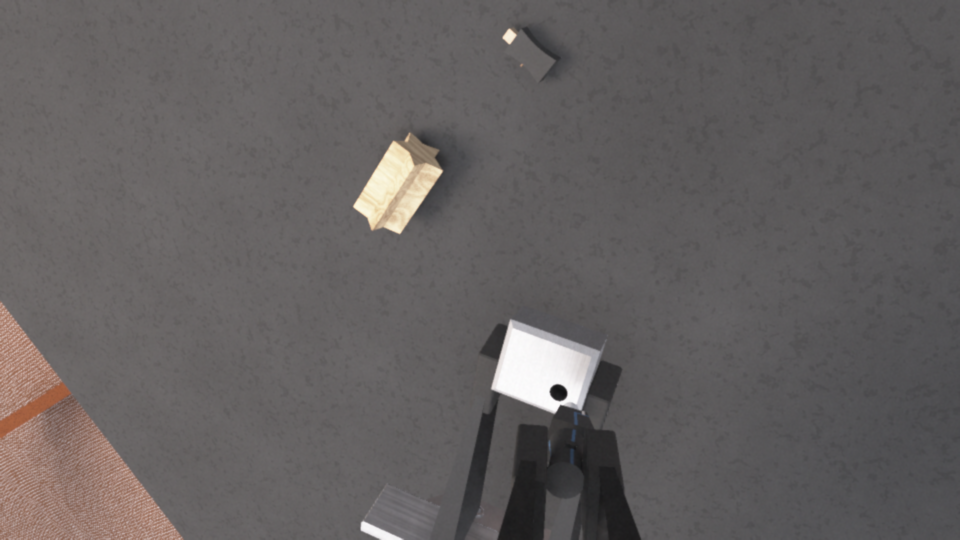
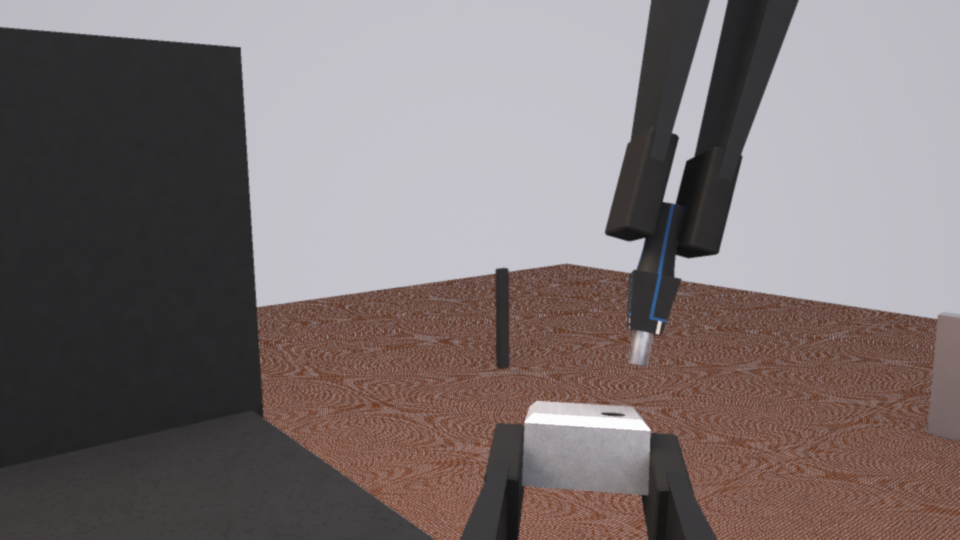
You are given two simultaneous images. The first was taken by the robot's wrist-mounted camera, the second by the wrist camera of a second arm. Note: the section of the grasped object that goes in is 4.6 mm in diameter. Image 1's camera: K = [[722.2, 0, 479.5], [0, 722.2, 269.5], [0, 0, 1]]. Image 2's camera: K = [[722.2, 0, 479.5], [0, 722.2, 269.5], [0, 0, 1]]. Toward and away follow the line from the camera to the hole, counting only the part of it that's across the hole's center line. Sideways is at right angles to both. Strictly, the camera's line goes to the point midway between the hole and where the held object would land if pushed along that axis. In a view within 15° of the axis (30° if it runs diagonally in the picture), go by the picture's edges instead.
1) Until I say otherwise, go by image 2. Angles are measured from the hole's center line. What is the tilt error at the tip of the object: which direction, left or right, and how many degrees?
Left, 9°
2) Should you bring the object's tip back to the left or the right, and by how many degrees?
The right, 9°
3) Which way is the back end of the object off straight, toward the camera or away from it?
Away from the camera, by 4°.
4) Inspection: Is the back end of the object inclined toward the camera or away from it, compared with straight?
The back end is inclined 4° away from the camera.
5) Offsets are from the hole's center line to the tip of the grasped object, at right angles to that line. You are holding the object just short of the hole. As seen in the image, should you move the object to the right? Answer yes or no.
No
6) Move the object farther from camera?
No
